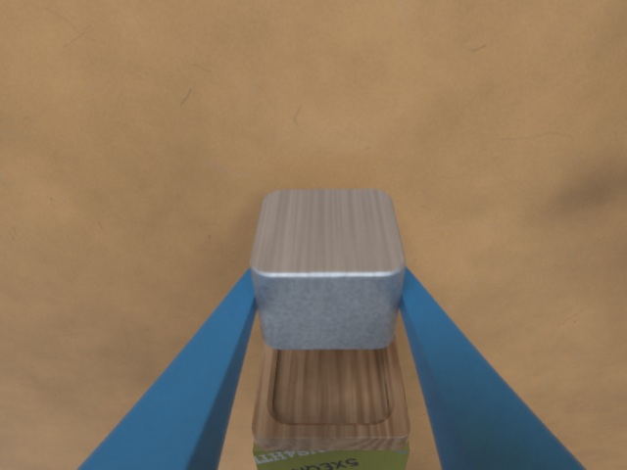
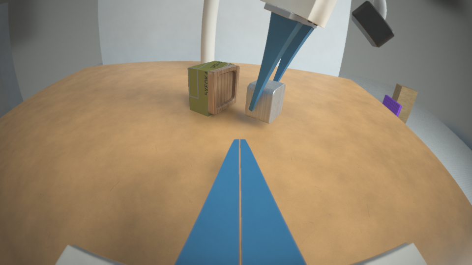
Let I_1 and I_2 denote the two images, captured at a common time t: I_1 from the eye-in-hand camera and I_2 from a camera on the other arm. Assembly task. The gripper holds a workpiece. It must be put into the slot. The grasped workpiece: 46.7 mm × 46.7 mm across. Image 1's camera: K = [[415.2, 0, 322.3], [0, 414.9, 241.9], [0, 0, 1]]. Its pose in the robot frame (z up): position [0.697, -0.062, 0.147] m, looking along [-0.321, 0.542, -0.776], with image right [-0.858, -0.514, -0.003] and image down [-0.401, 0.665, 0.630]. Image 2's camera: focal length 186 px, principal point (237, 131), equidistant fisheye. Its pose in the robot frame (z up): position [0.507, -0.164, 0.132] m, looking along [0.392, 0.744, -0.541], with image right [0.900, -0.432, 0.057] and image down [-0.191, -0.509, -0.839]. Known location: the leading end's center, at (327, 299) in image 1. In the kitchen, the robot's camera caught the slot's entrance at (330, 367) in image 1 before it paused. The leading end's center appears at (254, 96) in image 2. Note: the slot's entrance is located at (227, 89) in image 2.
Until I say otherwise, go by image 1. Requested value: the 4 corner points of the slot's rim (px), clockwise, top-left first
(279, 324), (379, 324), (392, 420), (269, 420)
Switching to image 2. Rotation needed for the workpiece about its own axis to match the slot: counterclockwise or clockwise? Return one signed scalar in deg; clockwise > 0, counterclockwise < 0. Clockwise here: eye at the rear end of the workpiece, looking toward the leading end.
0
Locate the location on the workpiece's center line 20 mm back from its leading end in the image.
(267, 100)
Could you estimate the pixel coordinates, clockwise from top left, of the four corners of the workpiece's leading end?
(247, 84), (263, 77), (259, 105), (244, 116)
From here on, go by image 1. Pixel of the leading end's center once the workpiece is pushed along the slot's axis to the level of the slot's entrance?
(328, 368)
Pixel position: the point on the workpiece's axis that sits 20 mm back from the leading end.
(327, 260)
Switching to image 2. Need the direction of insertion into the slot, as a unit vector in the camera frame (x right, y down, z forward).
[-0.84, -0.33, 0.43]
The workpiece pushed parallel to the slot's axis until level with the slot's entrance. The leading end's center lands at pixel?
(227, 88)
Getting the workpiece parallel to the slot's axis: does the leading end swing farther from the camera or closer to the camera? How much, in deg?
0 degrees
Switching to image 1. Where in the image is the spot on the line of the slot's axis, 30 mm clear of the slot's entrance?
(329, 324)
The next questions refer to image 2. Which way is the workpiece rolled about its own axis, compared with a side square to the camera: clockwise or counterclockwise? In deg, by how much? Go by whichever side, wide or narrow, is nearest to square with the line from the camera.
24 degrees counterclockwise
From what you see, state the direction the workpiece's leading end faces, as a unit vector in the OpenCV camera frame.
[-0.84, -0.33, 0.43]
